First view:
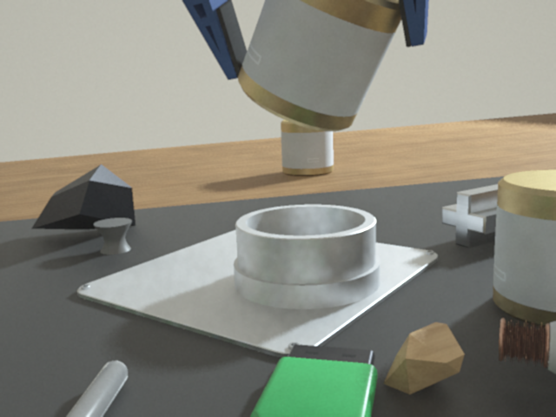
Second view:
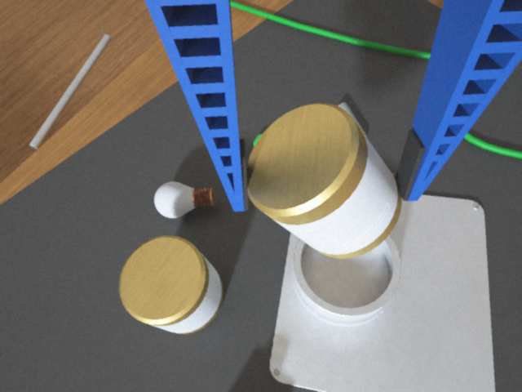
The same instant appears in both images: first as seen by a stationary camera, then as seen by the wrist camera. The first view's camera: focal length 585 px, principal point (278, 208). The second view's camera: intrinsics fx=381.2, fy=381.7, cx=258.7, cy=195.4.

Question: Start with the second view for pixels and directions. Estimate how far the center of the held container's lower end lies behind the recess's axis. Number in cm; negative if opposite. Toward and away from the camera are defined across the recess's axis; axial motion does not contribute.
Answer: 1.03
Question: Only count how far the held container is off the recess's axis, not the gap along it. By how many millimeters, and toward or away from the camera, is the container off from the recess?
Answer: 10.3 mm away from the camera.
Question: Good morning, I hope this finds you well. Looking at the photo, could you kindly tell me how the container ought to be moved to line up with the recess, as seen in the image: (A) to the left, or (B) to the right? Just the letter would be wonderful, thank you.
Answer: B
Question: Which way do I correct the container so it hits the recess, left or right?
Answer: right
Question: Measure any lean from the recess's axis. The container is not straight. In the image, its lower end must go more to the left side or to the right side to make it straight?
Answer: left
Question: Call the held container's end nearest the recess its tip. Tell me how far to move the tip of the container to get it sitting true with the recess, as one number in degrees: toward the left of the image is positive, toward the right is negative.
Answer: 28°
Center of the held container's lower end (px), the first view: (294, 102)
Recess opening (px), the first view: (305, 219)
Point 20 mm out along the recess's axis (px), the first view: (304, 176)
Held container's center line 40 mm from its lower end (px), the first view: (332, 10)
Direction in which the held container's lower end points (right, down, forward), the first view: [-0.35, 0.81, 0.47]
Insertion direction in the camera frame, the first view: [0.04, 0.97, 0.22]
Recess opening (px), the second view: (346, 261)
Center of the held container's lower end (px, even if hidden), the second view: (349, 209)
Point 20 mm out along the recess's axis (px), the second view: (348, 251)
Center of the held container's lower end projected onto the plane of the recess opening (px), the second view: (342, 243)
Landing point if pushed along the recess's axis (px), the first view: (298, 225)
